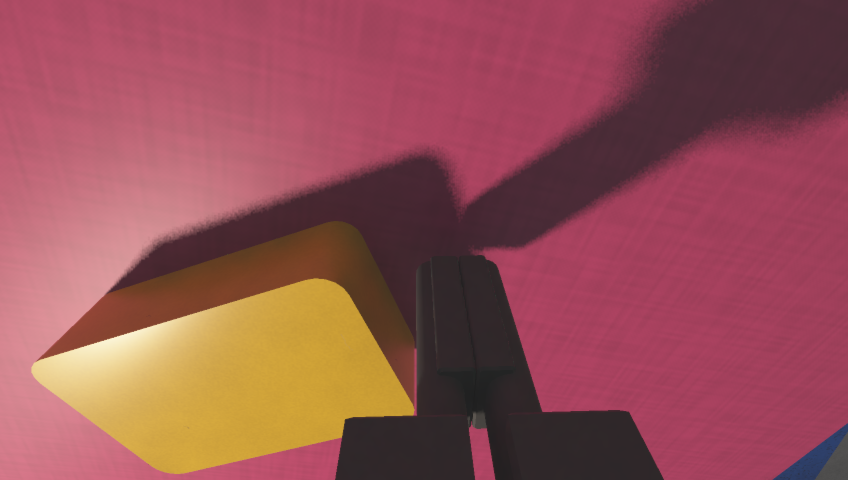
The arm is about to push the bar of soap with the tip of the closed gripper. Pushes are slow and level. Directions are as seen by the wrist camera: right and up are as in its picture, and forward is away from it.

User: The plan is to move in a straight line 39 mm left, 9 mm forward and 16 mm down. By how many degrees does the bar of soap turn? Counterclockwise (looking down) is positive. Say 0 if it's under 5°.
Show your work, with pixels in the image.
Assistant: The push goes from (456, 283) to (323, 333).
In the image, it goes mostly left.
The center of mass is at (250, 357).
The push's line passes through the center of mass.
Pushing left, through the center of mass, slides it with almost no turn.
Answer: 0

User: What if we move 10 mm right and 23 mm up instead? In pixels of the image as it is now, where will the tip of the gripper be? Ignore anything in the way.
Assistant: (493, 200)
